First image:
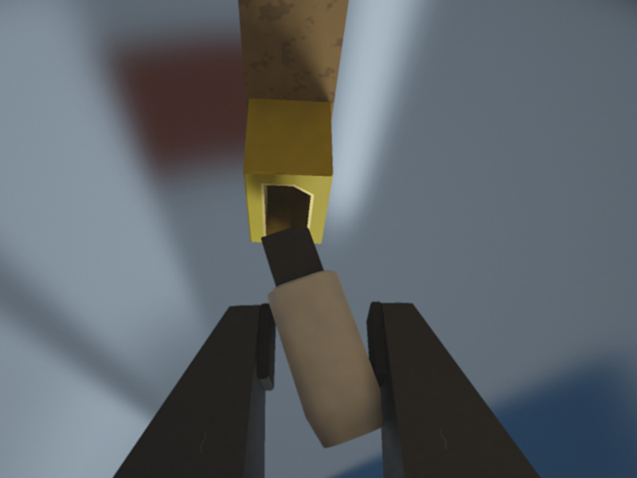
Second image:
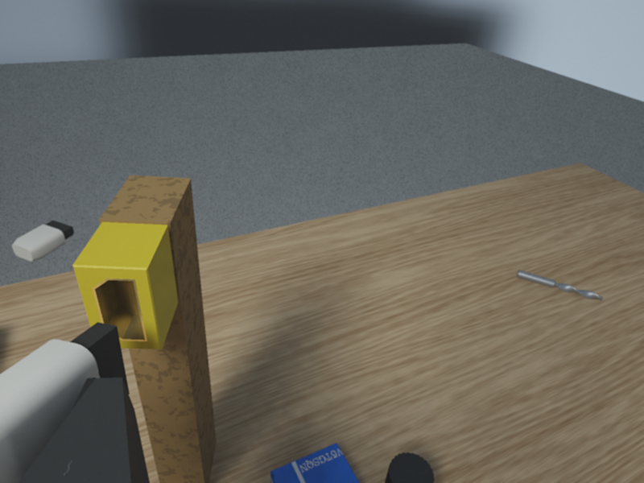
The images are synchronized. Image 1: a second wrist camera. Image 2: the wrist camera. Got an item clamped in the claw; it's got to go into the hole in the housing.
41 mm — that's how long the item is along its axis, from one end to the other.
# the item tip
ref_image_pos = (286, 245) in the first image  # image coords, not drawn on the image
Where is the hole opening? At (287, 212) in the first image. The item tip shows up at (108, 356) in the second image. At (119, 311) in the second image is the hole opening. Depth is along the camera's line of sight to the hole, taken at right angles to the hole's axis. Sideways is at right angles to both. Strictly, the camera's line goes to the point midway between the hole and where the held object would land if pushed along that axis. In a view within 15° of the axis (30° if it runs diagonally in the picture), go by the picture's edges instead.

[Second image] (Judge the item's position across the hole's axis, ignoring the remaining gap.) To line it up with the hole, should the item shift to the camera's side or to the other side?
the camera's side
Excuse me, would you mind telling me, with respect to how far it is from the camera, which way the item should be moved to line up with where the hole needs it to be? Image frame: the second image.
Nearer the camera
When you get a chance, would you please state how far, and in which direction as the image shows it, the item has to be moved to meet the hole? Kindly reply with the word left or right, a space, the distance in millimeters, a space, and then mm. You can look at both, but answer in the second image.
left 2.4 mm
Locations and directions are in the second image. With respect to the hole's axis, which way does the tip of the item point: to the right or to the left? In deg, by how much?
22° right
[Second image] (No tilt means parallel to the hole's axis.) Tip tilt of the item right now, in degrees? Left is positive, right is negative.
-22°
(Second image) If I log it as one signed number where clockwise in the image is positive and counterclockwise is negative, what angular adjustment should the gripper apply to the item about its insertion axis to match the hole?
5°
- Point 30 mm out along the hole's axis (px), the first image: (284, 332)
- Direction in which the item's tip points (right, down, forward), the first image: [-0.33, -0.90, 0.28]
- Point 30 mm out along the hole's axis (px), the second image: (76, 400)
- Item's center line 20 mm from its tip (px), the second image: (47, 407)
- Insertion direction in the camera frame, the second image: [-0.02, -0.56, 0.83]
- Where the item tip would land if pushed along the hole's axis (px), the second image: (123, 325)
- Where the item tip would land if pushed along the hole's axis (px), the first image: (287, 200)
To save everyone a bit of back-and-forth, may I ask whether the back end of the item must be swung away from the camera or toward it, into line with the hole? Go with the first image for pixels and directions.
Toward
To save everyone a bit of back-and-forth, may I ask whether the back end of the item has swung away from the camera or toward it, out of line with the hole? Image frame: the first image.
Away
